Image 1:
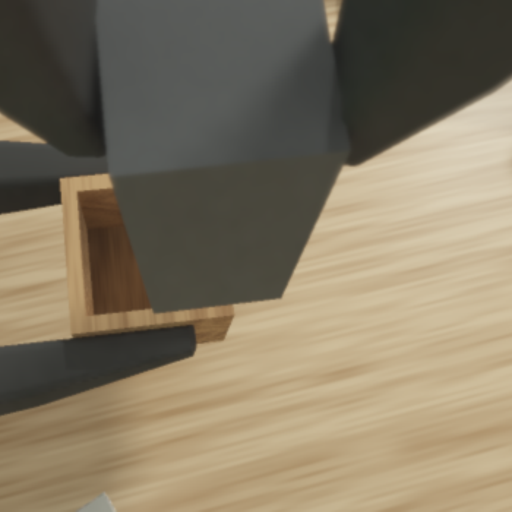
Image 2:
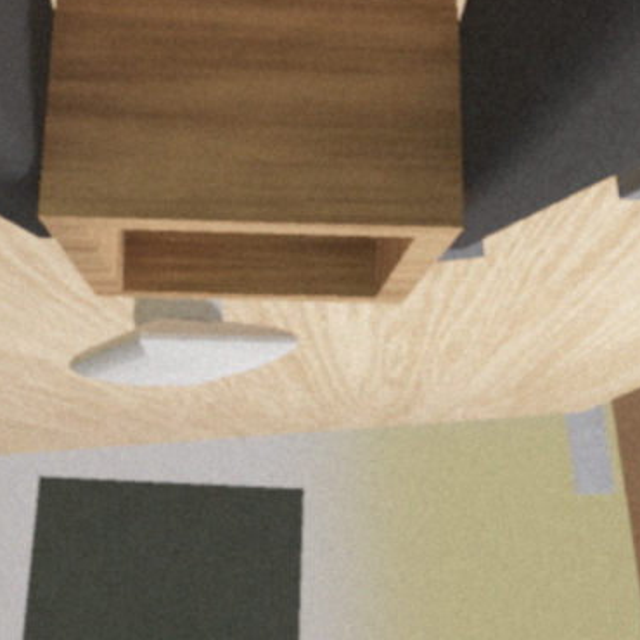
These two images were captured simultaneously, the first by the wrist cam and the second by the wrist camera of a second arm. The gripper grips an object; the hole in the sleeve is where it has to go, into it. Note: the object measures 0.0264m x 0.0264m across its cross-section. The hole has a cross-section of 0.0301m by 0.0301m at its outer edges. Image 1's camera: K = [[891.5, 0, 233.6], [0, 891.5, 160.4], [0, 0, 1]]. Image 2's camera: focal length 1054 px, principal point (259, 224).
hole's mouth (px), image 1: (145, 245)
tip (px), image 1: (210, 244)
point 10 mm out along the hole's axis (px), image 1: (145, 233)
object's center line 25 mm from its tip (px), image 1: (211, 211)
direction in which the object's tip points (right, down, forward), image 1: [-0.03, 0.32, 0.95]
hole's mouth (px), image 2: (249, 267)
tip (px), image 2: (178, 489)
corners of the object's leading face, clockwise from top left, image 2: (39, 475), (304, 488), (291, 501), (77, 491)
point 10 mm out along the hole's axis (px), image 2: (247, 362)
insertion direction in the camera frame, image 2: [0.02, -0.97, 0.25]
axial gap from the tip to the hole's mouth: 22.7 mm
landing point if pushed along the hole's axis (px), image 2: (187, 289)
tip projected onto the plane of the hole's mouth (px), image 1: (205, 269)
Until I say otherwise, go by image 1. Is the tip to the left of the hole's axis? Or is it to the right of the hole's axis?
right
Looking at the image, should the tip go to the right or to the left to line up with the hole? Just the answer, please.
left
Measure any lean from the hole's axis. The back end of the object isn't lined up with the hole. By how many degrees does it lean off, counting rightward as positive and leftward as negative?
-3°
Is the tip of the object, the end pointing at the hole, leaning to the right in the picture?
Yes
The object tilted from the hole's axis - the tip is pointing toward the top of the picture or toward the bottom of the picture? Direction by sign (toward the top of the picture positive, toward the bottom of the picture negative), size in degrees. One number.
2
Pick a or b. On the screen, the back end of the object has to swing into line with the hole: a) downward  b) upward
b
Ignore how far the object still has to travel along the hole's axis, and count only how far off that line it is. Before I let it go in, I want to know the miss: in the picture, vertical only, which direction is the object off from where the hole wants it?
Down
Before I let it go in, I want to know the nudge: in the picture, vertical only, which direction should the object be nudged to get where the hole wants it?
Up
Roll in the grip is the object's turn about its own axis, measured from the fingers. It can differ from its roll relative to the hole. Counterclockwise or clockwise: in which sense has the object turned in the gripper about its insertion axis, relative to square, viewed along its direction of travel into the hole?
Counterclockwise
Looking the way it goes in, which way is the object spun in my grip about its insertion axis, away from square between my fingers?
Counterclockwise
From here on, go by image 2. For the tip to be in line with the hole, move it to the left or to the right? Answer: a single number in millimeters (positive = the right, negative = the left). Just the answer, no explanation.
6.8
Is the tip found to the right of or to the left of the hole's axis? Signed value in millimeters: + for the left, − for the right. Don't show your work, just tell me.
6.8
